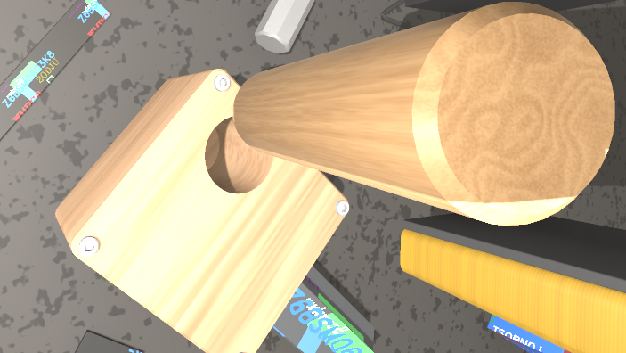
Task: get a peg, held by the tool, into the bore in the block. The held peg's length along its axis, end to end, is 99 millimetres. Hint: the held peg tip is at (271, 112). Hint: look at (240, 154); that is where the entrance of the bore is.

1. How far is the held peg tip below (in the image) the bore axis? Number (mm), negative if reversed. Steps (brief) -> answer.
Leading end at (271, 112), bore at (240, 154)
Gap along the axis ≈ 21.1 mm
Pushed straight in, it lands at (241, 112)
Its miss has a component of 42.4 px up in the image
Scale that way ≈ 2.49 px/mm
Offset = 42.4 / 2.49 = 17.0 mm
=> -17.0

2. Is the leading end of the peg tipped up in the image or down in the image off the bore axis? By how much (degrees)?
up, 2°

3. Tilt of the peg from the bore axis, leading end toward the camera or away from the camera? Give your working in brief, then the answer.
If it were straight, the peg would be seen about 34° from end-on
It's seen about 19° from end-on
Its back end leans 34 - 19 = 15° toward the camera, so its leading end points away from the camera
=> away
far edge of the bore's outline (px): (273, 156)
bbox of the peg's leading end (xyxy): [237, 76, 305, 147]
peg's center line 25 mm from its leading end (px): (299, 112)
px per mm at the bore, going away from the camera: 2.2
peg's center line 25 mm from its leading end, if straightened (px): (318, 112)
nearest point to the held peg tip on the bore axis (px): (270, 159)
